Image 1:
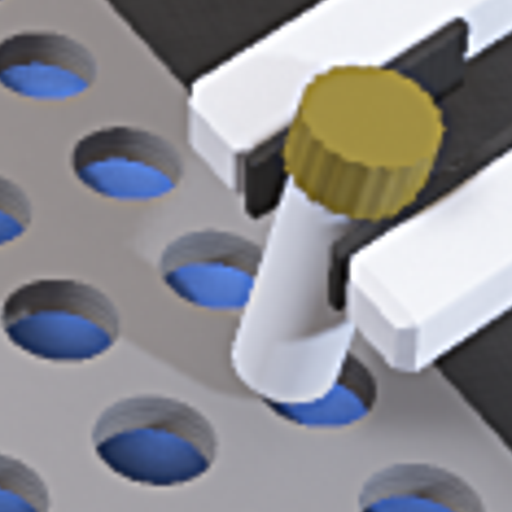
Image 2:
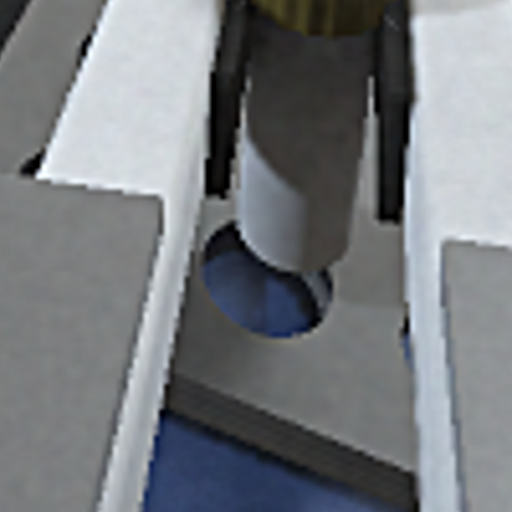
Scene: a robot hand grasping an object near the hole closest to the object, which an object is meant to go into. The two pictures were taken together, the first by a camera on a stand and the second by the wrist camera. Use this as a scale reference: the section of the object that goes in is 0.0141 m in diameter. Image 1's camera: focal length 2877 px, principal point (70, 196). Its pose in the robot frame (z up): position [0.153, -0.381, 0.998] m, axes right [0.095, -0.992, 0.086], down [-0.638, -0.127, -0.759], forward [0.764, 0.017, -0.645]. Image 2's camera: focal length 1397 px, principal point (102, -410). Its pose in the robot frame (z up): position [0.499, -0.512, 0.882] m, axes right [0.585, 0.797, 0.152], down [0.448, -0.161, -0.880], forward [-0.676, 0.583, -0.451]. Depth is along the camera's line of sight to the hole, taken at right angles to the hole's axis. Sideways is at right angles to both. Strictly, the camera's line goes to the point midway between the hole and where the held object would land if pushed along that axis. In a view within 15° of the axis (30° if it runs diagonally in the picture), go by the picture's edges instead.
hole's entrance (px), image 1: (315, 384)
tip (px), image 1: (283, 365)
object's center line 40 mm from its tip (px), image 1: (355, 160)
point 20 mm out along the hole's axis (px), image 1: (337, 272)
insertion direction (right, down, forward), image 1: [-0.09, 0.76, 0.65]
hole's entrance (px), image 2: (266, 275)
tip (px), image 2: (294, 228)
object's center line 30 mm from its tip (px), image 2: (313, 42)
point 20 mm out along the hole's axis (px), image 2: (302, 161)
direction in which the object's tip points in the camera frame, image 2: [-0.01, 0.90, 0.43]
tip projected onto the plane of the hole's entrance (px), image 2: (287, 249)
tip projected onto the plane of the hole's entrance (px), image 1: (279, 386)

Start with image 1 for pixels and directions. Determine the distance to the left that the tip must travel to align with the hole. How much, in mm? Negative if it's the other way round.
-4.7

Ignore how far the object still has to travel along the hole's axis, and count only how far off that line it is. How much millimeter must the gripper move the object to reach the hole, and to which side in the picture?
4.7 mm to the right

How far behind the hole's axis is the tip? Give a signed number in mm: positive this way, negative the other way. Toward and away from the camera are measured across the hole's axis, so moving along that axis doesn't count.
-1.8

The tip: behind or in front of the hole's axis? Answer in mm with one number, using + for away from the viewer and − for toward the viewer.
-1.8

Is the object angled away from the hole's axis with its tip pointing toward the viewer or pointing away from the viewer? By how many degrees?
away, 6°
